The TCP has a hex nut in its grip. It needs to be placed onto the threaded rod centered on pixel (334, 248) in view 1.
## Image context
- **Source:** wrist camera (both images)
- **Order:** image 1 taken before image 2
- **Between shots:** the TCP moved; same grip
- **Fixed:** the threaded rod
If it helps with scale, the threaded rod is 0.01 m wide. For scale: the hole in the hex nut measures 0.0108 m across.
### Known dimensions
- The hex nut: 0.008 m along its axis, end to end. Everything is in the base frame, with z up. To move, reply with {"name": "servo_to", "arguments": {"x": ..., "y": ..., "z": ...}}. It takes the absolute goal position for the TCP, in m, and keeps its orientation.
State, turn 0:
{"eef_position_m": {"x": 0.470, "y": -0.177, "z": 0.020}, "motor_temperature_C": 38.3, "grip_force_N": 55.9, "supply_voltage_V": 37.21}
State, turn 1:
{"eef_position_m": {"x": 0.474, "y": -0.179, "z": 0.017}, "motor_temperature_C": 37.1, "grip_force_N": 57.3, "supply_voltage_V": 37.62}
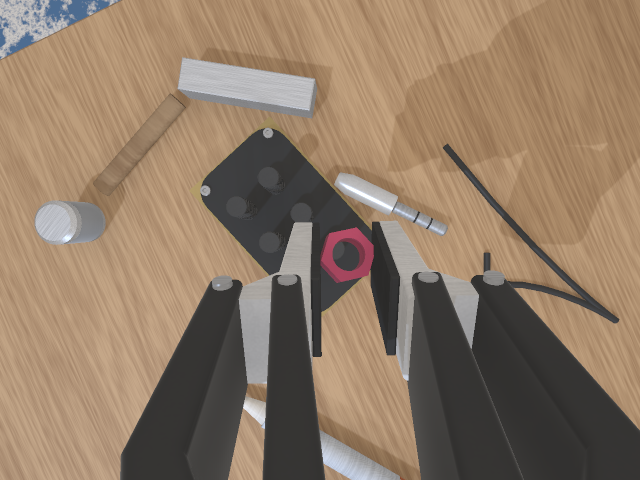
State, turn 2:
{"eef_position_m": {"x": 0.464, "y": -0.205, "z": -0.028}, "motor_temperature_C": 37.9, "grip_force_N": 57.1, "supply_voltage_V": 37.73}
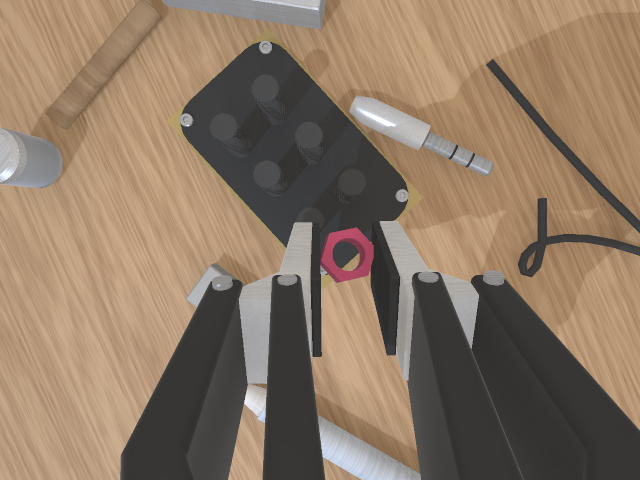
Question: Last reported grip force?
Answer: 57.1 N
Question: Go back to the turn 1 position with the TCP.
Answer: {"name": "servo_to", "arguments": {"x": 0.474, "y": -0.179, "z": 0.017}}
